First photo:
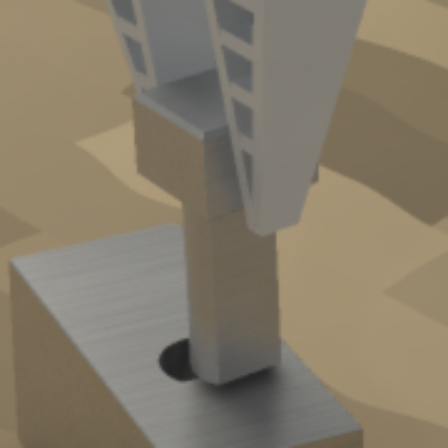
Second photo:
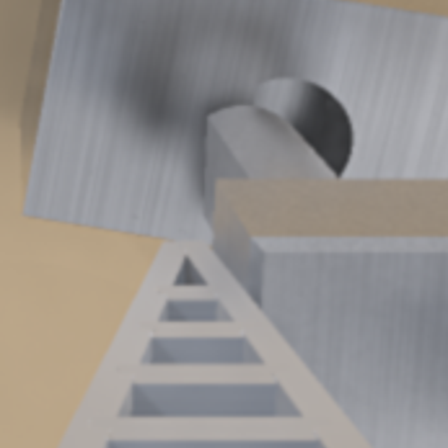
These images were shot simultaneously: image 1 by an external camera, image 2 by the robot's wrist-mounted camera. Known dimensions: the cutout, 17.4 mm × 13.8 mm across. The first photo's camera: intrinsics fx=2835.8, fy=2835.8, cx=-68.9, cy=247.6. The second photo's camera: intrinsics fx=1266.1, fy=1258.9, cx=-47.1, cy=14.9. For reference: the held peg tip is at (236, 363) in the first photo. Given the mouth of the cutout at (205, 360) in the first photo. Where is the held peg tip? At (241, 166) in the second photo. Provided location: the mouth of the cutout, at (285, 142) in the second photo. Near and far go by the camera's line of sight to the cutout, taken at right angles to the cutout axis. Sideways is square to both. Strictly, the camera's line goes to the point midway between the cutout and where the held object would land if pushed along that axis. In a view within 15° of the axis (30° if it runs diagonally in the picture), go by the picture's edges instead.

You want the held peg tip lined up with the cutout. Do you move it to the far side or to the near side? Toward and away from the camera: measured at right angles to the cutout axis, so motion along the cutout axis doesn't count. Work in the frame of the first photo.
Far side
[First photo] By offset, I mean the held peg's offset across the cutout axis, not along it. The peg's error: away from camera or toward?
Toward the camera.
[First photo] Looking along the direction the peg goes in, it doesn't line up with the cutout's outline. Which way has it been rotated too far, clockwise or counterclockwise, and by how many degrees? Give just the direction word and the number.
counterclockwise 9
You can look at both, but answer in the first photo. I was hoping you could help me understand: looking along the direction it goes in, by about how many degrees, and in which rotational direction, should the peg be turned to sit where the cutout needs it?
9° clockwise
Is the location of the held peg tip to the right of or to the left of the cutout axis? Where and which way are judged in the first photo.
Right
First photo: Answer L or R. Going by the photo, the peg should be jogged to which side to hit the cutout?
L
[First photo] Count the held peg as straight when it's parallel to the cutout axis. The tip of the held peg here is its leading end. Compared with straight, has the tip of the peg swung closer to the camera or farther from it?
closer
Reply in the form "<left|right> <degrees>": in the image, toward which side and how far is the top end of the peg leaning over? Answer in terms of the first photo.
left 2
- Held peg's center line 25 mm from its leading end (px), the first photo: (230, 241)
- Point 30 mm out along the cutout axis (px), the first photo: (203, 217)
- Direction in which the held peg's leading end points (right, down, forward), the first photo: [0.09, 0.88, 0.46]
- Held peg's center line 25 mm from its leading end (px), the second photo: (292, 239)
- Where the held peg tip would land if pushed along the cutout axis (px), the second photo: (239, 162)
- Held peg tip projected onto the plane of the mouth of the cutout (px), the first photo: (236, 369)
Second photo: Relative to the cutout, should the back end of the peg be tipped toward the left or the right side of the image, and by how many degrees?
Toward the left side, 3 degrees
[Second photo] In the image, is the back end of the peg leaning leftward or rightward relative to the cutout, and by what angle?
Rightward, 3°
